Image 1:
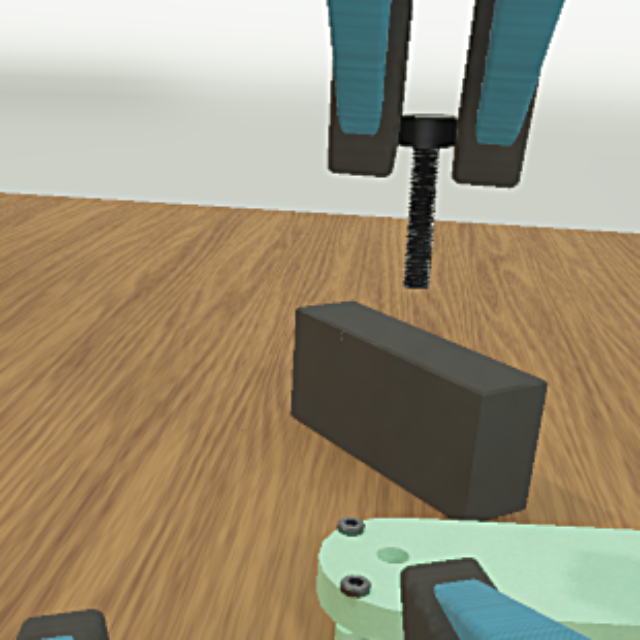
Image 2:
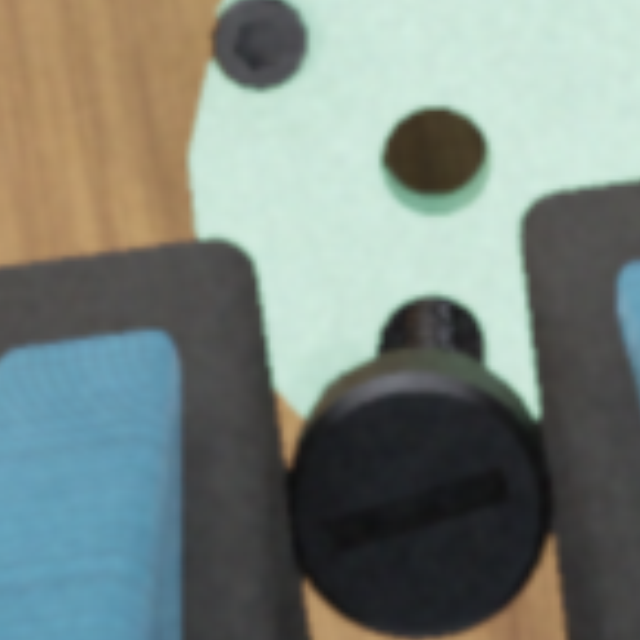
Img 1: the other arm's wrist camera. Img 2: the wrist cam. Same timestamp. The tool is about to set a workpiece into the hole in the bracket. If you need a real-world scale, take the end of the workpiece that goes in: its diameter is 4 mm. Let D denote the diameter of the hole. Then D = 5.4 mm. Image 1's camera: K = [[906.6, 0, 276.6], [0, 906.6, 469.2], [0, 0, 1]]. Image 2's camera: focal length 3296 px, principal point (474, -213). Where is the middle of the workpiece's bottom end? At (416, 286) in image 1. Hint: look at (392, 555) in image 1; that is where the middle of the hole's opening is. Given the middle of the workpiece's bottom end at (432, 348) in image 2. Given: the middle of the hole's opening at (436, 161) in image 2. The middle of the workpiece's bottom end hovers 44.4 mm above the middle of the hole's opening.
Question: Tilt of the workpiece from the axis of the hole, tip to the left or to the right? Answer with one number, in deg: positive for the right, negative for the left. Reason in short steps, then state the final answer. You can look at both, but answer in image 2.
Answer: Tip at (432, 348)
20 mm back along its center line: (419, 486)
If it were straight, that would be at (442, 484)
The difference has a component of 22.7 px to the left
At about 34.8 px/mm, that's 22.7 / 34.8 = 0.7 mm
Its rear end leans asin(0.7 / 20) = 2° that way, so its tip points to the right
Answer: 2
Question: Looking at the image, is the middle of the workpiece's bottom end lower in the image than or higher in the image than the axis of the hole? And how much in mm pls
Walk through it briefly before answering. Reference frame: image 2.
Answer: Tip at (432, 348), hole at (436, 161)
Gap along the axis ≈ 44.4 mm
Pushed straight in, it lands at (418, 168)
Its miss has a component of 7.0 px toward the bottom of the picture
Scale that way ≈ 20.65 px/mm
Offset = 7.0 / 20.65 = 0.3 mm
Answer: 0.3 mm lower
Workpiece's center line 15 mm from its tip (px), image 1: (424, 176)
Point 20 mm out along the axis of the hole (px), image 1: (405, 443)
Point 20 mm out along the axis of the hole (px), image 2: (443, 226)
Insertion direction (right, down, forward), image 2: [-0.03, -0.03, 1.00]
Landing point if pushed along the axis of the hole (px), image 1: (387, 555)
